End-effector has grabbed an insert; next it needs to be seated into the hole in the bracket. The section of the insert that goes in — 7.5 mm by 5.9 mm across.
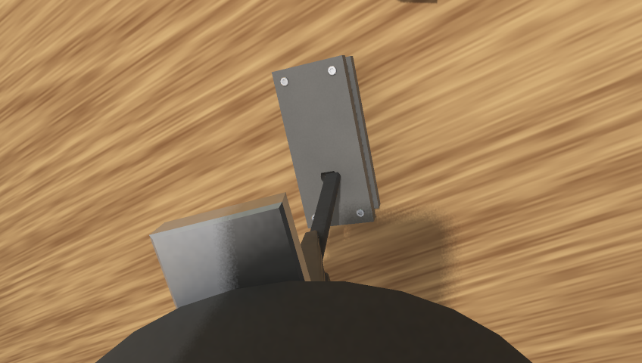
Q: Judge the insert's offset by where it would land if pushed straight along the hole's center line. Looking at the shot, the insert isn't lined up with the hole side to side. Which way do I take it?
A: Left

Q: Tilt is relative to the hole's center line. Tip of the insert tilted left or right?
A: Left

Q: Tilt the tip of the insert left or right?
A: Right

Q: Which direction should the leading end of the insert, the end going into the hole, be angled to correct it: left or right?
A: right

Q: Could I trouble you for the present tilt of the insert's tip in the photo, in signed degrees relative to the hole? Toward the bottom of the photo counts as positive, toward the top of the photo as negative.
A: -20.5°
